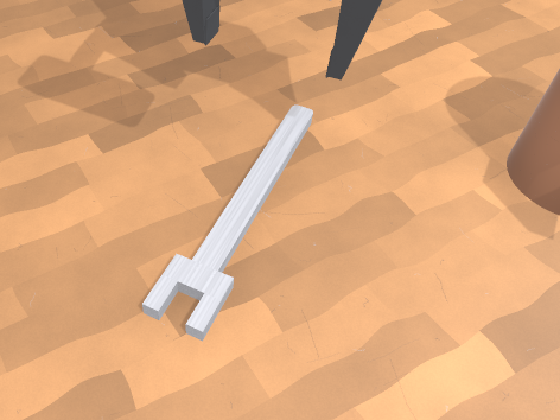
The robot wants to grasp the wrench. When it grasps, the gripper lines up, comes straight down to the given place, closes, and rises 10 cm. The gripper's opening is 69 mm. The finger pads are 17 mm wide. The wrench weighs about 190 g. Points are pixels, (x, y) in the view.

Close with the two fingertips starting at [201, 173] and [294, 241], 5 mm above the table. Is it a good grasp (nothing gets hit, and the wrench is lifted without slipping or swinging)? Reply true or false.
true
